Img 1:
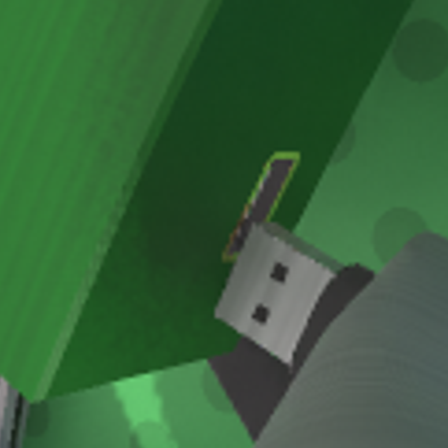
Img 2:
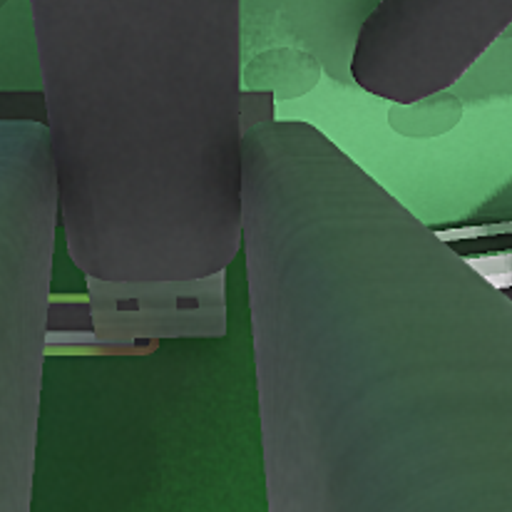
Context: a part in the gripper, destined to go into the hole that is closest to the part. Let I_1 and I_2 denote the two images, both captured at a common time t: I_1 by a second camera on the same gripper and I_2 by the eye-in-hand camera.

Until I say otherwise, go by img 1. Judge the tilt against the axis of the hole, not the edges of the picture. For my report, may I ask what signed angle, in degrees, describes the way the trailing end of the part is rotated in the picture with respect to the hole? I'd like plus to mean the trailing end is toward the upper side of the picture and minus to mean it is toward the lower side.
+3°
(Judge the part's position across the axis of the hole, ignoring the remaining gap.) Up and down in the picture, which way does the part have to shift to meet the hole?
Up
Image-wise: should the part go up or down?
Up
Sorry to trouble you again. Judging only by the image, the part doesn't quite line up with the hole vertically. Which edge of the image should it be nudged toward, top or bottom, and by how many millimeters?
Top, 6.9 mm
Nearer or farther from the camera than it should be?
farther
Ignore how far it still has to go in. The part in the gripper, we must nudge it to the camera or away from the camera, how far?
To the camera, 2.2 mm.
